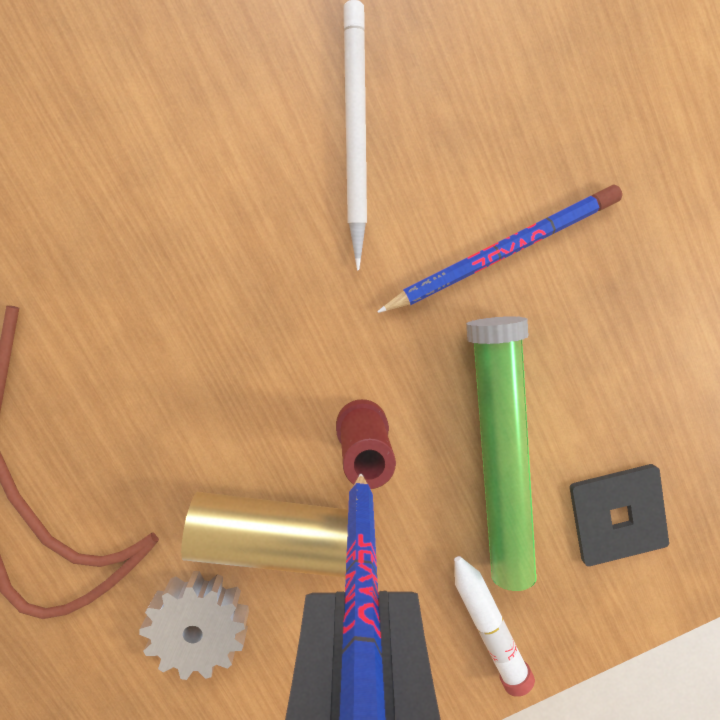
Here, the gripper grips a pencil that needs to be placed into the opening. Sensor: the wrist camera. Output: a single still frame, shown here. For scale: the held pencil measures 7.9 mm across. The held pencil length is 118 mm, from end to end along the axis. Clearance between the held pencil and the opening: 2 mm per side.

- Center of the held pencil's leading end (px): (360, 474)
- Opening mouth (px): (369, 464)
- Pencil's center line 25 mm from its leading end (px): (361, 508)
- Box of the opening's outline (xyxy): [353, 449, 385, 479]
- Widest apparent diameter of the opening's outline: 32 px
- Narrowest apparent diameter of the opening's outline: 30 px
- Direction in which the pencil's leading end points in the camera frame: [-0.01, -0.20, 0.98]
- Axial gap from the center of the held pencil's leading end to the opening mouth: 9.6 mm
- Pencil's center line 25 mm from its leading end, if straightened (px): (365, 506)
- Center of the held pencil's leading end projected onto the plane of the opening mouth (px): (359, 464)
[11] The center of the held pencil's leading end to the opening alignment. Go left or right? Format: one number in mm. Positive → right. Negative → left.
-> +3.7
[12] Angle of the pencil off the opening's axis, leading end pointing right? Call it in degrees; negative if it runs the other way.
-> +3
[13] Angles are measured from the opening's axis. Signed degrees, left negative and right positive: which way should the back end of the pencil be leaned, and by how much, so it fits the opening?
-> +3°
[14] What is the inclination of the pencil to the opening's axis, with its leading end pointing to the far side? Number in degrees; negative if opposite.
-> -1
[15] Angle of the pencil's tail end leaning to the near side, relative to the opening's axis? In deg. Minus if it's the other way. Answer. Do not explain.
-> -1
